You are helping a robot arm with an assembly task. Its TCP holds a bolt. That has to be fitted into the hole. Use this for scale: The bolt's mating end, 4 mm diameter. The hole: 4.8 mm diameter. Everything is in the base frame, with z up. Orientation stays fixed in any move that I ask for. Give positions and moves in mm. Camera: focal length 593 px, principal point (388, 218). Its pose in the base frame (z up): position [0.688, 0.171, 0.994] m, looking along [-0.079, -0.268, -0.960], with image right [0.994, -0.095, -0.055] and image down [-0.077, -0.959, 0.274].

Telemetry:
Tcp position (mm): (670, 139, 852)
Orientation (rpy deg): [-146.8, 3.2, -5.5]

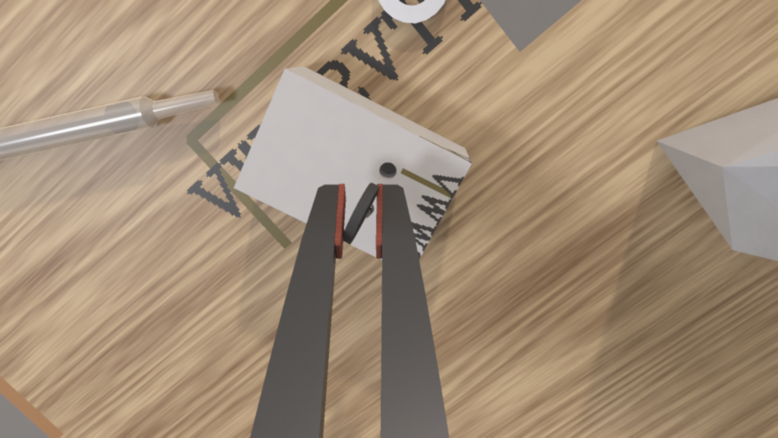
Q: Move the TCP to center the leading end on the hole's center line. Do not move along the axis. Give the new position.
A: (676, 146, 852)
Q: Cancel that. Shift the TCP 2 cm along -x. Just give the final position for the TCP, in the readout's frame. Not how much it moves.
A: (650, 139, 852)
